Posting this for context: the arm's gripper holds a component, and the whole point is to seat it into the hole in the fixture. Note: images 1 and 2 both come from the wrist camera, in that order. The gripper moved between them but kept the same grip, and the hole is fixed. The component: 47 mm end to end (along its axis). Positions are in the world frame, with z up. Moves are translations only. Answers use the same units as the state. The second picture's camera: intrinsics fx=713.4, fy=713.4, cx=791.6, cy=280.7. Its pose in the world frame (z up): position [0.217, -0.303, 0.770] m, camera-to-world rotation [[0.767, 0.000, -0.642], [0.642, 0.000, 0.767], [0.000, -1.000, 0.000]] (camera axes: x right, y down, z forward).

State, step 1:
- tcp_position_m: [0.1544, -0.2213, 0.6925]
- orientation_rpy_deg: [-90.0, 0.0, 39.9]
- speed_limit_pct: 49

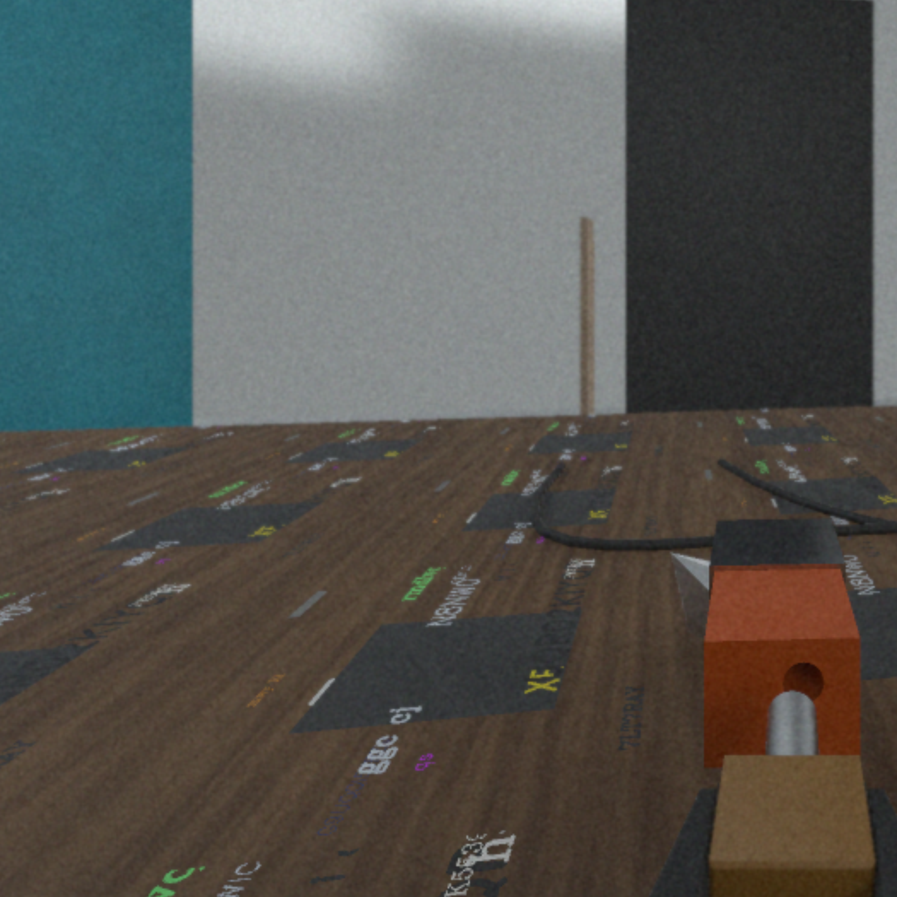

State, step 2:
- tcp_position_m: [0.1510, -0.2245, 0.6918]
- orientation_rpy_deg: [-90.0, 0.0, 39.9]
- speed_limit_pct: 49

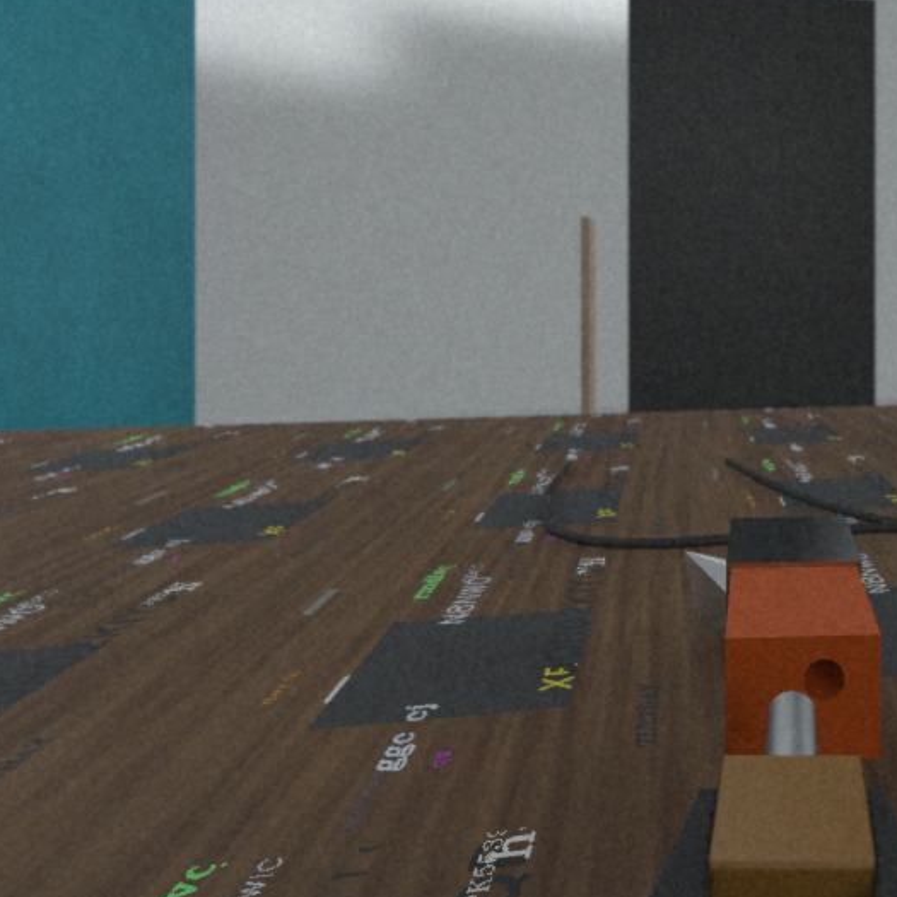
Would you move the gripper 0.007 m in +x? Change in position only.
[0.0070, 0.0000, 0.0000]
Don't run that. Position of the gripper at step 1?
[0.1544, -0.2213, 0.6925]
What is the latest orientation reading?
[-90.0, 0.0, 39.9]
